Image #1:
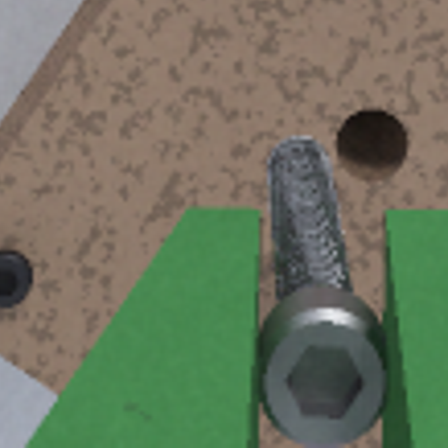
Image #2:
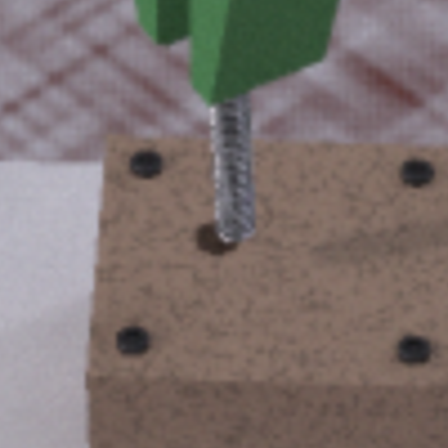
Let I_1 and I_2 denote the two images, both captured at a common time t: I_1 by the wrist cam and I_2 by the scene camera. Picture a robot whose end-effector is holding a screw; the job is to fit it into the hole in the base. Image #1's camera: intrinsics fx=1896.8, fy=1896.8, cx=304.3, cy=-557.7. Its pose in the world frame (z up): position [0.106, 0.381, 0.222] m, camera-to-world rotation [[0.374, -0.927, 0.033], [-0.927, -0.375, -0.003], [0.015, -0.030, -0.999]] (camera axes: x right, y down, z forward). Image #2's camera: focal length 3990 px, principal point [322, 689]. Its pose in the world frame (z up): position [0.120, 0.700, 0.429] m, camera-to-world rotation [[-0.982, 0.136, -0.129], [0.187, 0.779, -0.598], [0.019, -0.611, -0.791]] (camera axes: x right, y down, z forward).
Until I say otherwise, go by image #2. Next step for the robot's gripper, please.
Tilt the screw's back end 2° right, pivoting on its tip. Move the screw 0.2 cm left and 0.6 cm away from the camera. Then guide it straight in.
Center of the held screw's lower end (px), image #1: [299, 166]
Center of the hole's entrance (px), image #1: [371, 145]
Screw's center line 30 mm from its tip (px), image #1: [317, 324]
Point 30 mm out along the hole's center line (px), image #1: [395, 303]
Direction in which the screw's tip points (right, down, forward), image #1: [-0.04, 0.06, 1.00]
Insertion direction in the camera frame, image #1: [-0.02, 0.03, 1.00]
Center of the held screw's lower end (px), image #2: [236, 229]
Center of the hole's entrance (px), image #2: [217, 238]
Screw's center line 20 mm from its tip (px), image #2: [230, 110]
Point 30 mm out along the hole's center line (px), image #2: [216, 61]
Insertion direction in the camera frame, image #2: [-0.02, 0.61, 0.79]
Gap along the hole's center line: 0.7 cm
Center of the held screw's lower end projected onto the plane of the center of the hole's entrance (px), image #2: [236, 270]
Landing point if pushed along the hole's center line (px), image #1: [297, 134]
